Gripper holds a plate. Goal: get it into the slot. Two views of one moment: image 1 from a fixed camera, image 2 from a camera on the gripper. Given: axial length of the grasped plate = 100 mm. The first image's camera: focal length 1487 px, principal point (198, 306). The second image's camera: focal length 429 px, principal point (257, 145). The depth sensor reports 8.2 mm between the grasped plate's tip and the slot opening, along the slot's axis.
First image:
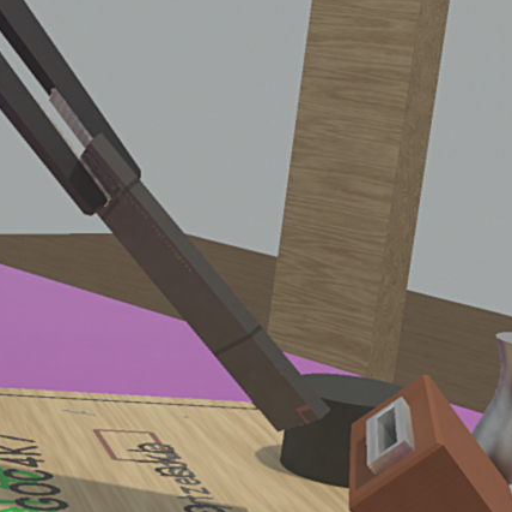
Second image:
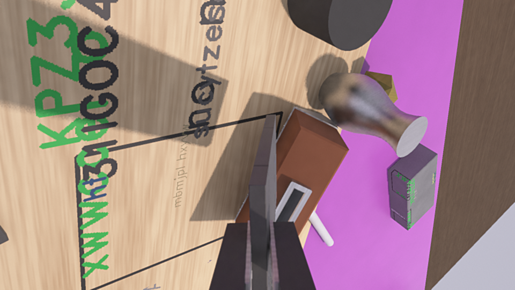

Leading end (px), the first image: (303, 421)
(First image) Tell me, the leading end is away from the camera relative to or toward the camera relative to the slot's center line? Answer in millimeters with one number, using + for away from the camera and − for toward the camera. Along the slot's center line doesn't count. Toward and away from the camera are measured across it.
37.2
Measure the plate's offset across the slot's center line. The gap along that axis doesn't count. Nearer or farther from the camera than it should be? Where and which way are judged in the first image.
farther
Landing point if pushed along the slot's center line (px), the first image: (319, 444)
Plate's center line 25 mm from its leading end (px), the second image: (269, 171)
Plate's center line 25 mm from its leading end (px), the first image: (248, 355)
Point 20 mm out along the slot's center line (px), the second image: (282, 242)
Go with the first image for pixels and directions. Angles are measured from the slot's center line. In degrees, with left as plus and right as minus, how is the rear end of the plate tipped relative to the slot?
+3°
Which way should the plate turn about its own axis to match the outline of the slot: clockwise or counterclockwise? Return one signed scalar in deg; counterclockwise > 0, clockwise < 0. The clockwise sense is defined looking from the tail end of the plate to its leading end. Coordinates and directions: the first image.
-28
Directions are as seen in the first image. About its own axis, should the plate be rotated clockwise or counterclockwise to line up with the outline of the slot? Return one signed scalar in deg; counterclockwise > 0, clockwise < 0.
-28
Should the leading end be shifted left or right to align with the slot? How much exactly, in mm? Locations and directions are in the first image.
Right, 17.3 mm
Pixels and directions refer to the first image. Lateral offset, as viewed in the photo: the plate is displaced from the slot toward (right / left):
Left
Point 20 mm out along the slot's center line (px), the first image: (341, 368)
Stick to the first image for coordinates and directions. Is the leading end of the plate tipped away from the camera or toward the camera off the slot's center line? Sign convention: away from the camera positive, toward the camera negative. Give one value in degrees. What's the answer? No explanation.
-2
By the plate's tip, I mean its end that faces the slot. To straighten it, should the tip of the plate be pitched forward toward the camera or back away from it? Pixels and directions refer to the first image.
The tip should be pitched back away from the camera.
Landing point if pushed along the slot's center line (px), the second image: (271, 150)
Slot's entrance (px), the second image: (280, 223)
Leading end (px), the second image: (271, 155)
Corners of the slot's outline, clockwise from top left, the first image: (375, 416), (392, 405), (396, 442), (377, 455)
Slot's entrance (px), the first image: (385, 428)
